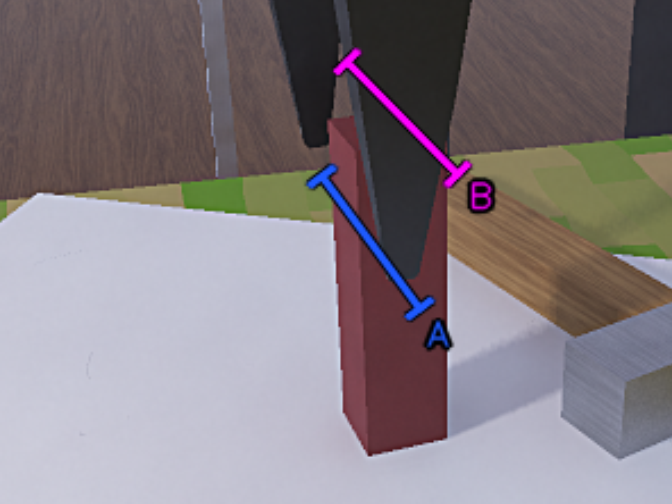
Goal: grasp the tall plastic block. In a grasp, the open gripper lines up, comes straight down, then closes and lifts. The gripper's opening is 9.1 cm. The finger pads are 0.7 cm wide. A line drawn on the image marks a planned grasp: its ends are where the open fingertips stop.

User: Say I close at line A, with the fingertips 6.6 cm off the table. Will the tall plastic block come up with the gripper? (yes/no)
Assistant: yes
